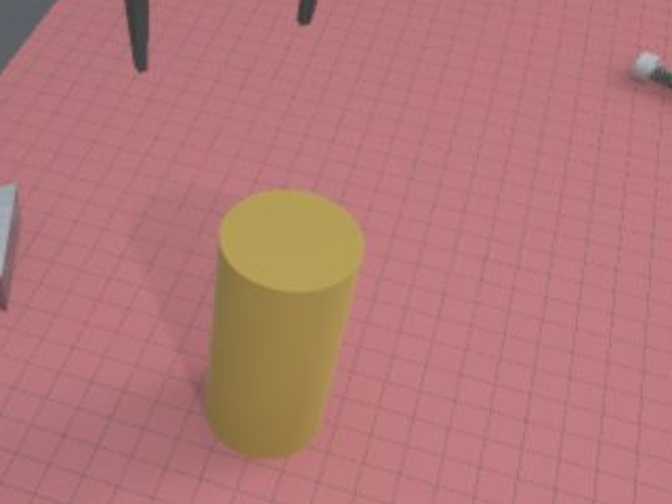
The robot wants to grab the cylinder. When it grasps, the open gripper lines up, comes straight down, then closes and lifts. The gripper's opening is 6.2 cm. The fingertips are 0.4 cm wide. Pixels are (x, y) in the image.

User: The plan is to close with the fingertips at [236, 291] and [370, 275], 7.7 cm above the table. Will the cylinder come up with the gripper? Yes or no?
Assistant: No
